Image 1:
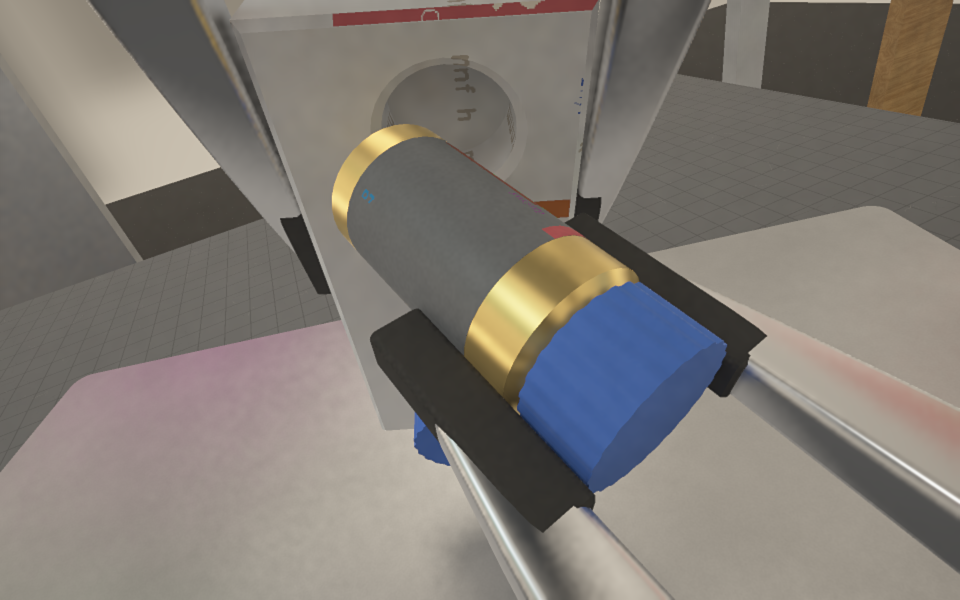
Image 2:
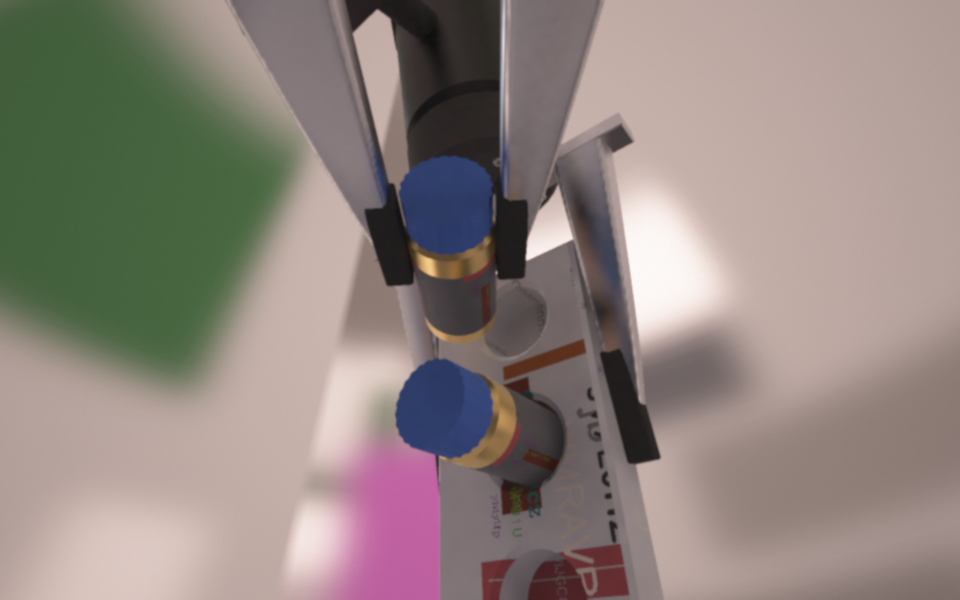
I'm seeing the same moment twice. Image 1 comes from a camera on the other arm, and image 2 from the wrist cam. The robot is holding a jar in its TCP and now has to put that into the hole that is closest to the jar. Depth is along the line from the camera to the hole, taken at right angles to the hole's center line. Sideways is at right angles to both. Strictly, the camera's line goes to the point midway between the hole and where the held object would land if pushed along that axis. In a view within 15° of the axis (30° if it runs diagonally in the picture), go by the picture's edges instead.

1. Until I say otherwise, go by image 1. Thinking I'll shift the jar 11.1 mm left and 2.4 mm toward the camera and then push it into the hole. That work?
No. That move goes the wrong way. Swing the jar's tail end 34.2° left and 6.2° away from the camera, pivoting on its leading end. Move the jar 11.1 mm right and 2.4 mm toward the camera. Then guide it straight in.
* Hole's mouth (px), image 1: (449, 137)
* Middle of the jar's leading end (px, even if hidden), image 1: (390, 186)
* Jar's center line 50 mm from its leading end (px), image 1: (585, 356)
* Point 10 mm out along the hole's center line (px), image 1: (450, 164)
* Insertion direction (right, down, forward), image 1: [-0.05, -0.74, 0.67]
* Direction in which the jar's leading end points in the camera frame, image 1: [-0.61, -0.57, 0.55]
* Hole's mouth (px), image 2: (511, 319)
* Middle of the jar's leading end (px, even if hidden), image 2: (461, 314)
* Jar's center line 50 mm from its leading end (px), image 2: (449, 220)
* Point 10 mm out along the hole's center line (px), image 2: (495, 308)
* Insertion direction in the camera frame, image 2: [0.59, 0.41, 0.69]
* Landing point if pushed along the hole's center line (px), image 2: (486, 330)
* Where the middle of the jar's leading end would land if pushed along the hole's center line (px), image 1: (394, 143)
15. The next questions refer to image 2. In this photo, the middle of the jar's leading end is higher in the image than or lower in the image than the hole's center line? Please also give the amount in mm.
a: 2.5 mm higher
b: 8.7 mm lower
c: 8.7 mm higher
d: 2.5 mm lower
b
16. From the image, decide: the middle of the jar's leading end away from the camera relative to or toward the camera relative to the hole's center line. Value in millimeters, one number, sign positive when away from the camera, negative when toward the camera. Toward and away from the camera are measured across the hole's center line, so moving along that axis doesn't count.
+7.3
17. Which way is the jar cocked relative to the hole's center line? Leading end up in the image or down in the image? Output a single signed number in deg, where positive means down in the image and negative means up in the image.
+24.4
